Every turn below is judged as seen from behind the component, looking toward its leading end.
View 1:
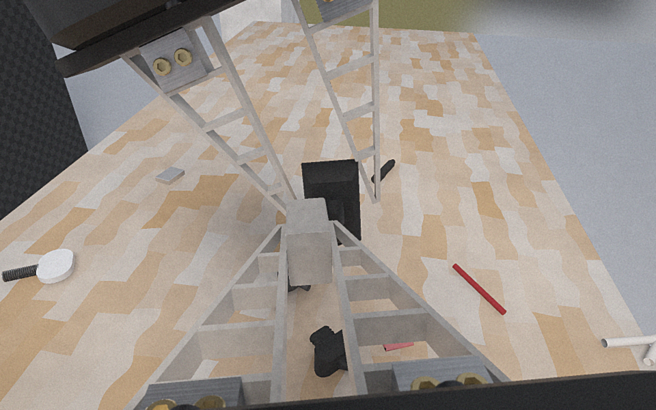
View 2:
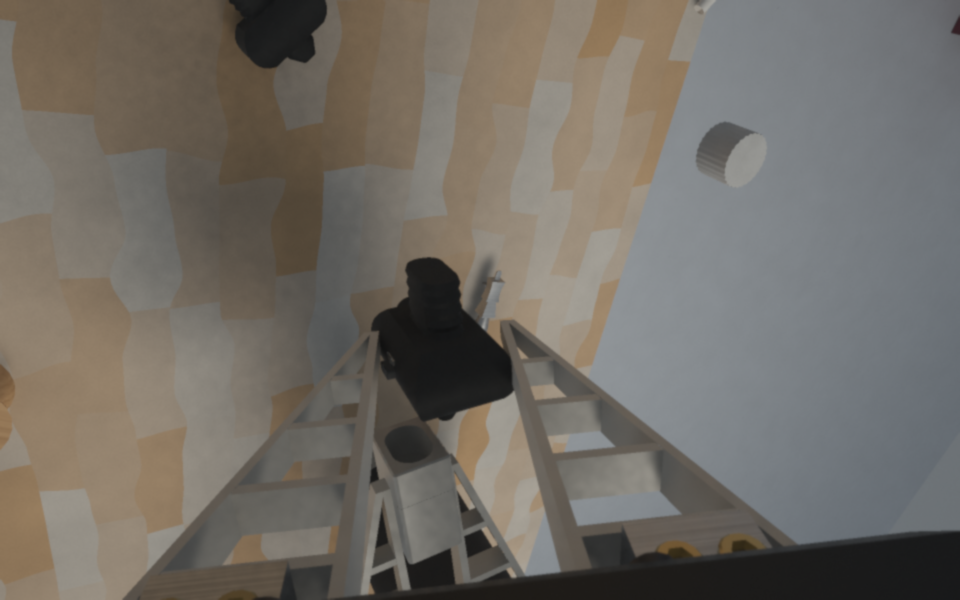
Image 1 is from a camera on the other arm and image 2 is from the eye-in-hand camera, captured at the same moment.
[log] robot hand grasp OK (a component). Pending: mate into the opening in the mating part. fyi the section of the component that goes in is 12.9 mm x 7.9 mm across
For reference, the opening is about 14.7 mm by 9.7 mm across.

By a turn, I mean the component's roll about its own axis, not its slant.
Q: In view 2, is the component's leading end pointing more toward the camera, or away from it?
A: away

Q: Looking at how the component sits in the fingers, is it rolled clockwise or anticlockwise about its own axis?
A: anticlockwise

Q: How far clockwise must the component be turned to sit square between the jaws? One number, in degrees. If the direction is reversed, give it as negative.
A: +18.1
